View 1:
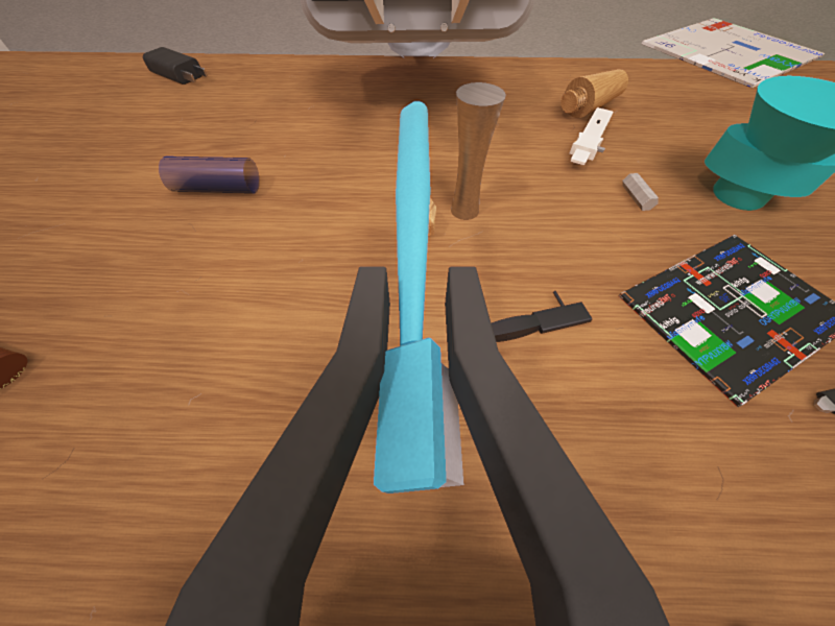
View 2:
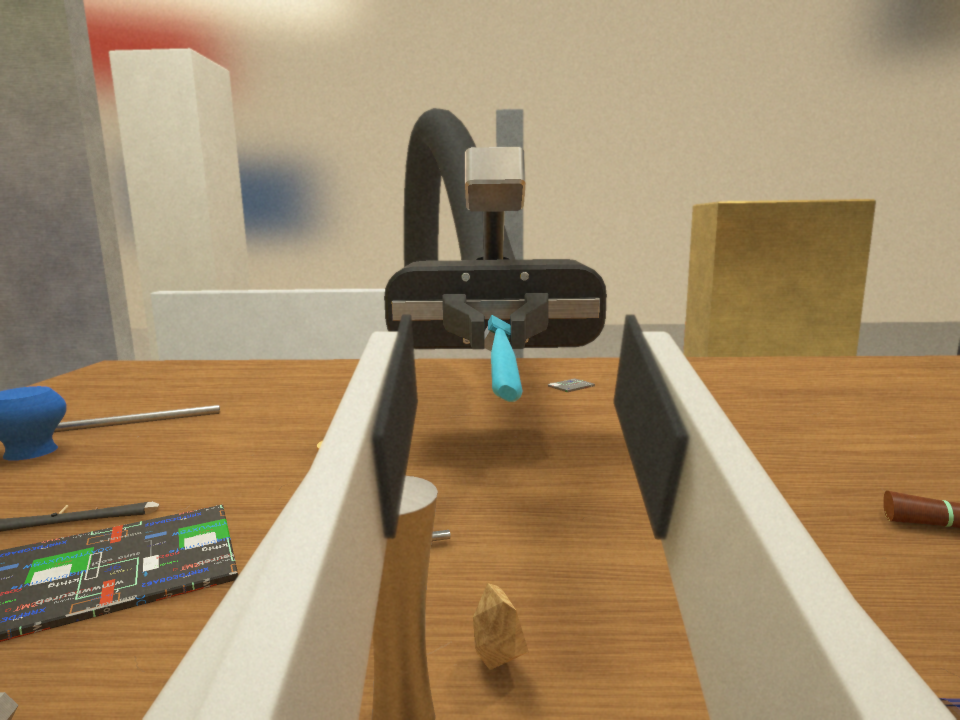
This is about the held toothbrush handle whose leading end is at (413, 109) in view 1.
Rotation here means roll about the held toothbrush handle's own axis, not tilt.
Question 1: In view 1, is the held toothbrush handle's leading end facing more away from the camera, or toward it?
Away
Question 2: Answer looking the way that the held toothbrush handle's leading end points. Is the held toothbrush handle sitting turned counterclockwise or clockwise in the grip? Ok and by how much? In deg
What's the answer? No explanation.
30° counterclockwise
